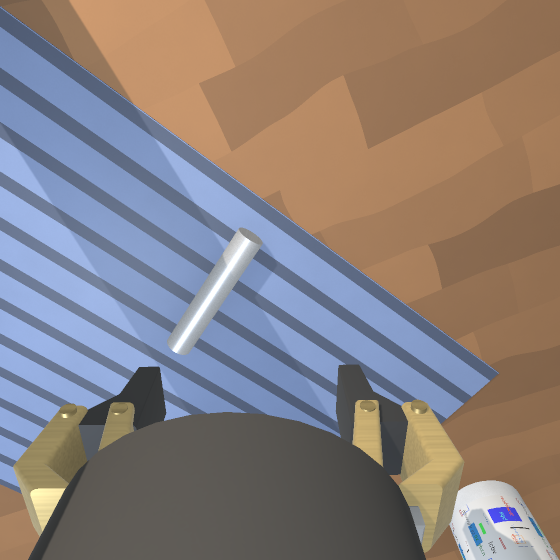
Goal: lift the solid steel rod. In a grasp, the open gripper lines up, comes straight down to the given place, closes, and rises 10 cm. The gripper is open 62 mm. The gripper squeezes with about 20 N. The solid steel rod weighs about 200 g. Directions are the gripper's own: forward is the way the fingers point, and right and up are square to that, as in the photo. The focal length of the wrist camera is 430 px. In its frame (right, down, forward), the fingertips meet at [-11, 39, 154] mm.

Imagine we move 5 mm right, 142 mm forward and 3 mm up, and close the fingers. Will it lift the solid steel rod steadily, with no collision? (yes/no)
no
